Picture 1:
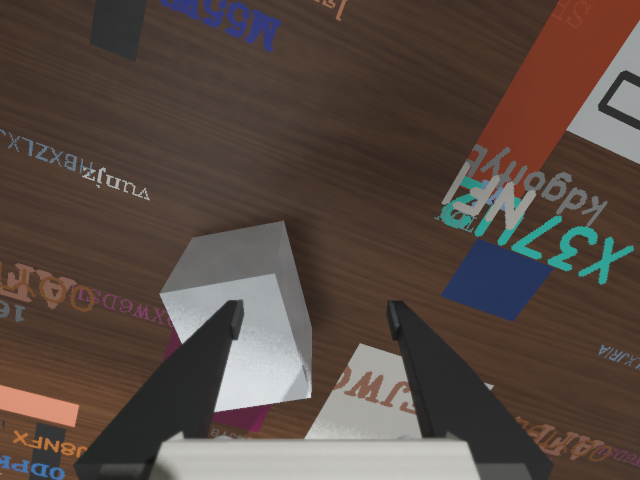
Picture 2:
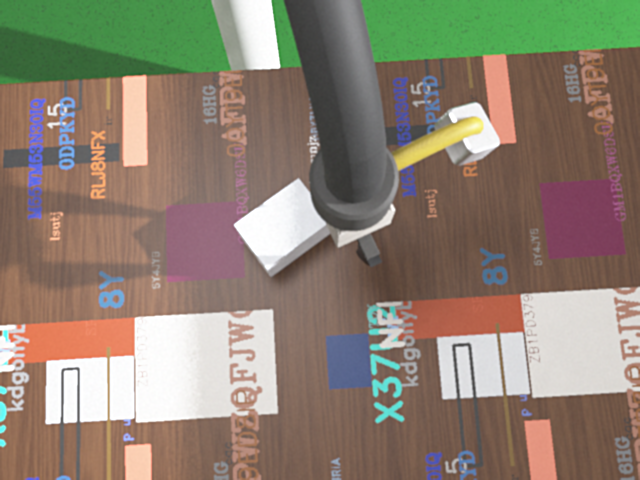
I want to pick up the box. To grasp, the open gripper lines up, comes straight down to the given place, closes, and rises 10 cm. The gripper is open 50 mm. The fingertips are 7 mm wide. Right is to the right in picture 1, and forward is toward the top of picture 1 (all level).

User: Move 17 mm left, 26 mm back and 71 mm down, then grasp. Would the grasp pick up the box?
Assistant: No.
